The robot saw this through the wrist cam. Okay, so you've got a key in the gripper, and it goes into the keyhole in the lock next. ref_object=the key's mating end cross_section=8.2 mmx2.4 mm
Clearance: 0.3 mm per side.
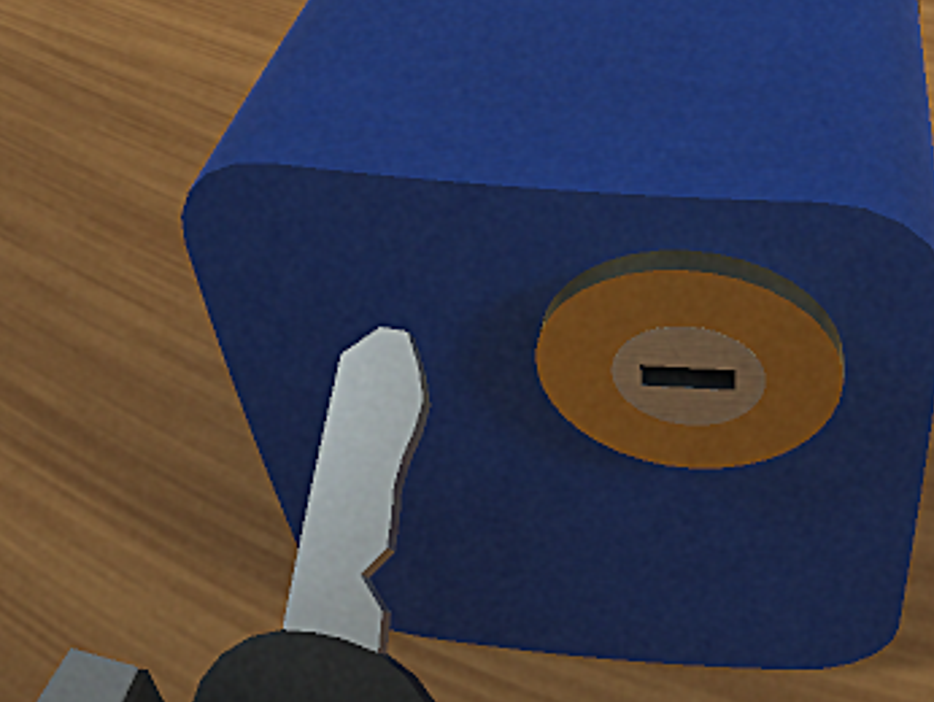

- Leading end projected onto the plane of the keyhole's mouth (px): (420, 269)
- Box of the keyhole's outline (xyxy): [640, 364, 736, 390]
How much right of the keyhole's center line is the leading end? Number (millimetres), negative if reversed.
-25.7
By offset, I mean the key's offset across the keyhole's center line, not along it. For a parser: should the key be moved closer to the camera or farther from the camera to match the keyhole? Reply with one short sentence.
It should be moved farther from the camera.
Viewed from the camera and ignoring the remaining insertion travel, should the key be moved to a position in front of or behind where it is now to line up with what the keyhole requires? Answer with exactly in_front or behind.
behind
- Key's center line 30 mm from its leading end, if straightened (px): (295, 626)
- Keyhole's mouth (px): (688, 377)
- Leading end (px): (397, 333)
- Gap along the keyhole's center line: 8.0 mm
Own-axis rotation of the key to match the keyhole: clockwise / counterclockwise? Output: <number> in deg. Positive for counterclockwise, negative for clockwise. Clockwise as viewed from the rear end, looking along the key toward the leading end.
0
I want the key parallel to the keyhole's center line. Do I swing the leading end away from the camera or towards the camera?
Away
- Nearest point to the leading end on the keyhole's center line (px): (680, 443)
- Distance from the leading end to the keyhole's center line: 26.4 mm
